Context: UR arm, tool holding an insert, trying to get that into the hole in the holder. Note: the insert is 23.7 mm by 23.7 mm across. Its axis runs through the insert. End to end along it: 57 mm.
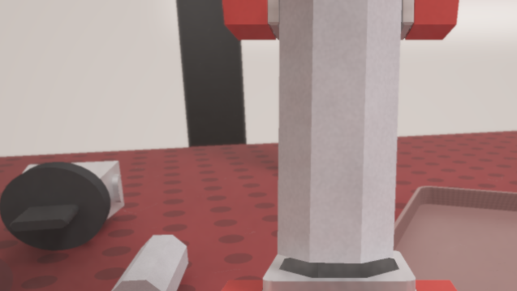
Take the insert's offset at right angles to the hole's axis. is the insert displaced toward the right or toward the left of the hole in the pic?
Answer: toward the left
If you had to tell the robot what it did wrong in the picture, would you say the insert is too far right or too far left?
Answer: I'd say it's too far left.
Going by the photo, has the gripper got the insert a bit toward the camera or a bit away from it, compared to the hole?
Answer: A bit away from the camera, 1.8 mm.
